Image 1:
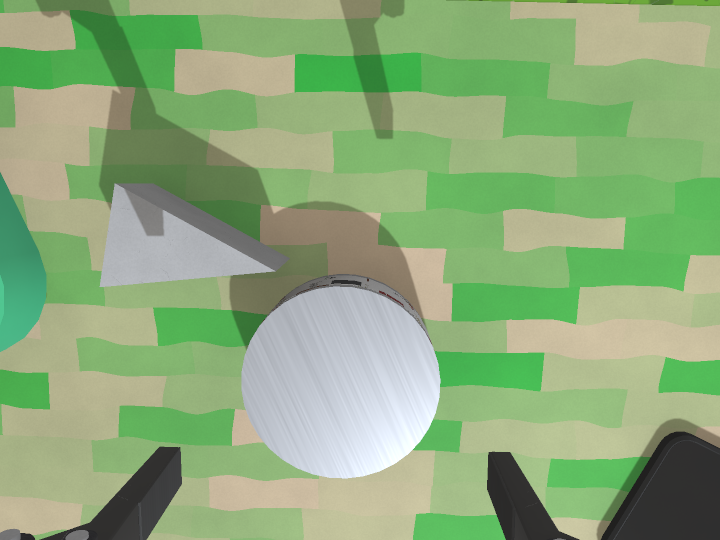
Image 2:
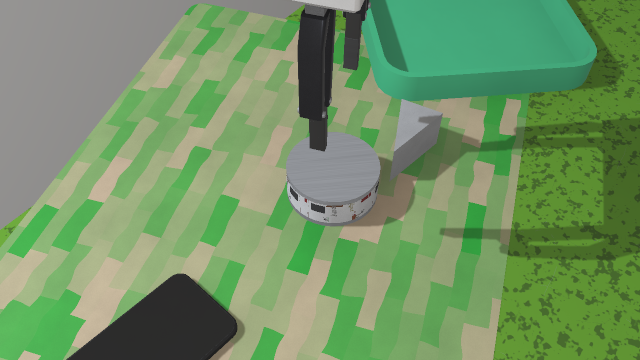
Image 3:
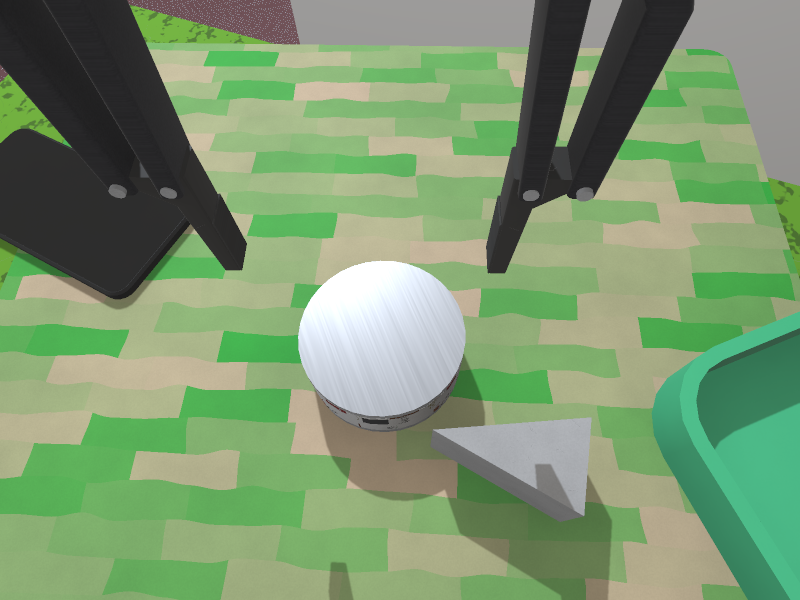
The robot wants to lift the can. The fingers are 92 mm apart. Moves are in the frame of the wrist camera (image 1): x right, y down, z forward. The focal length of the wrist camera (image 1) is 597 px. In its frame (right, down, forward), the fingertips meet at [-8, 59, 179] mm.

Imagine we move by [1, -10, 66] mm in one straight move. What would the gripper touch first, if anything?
Nothing

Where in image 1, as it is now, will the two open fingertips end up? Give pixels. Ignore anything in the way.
[233, 389] and [456, 392]

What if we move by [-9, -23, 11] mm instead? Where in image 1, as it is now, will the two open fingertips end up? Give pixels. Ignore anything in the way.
[164, 380] and [452, 384]

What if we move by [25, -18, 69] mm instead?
[290, 369] and [512, 371]
